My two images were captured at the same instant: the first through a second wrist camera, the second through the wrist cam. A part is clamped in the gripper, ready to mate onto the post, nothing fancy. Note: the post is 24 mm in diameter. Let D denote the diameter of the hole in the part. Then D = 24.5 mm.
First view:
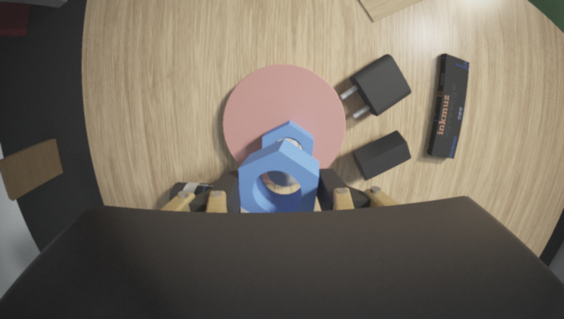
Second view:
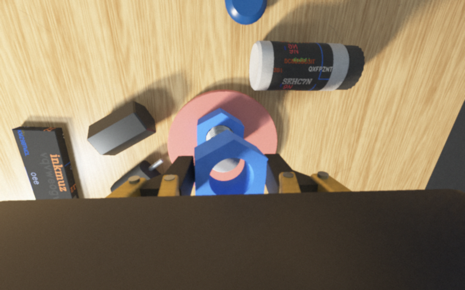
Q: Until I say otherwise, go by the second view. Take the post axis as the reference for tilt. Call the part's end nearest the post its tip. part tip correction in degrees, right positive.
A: 5
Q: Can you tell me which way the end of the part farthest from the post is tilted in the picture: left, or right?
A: Right
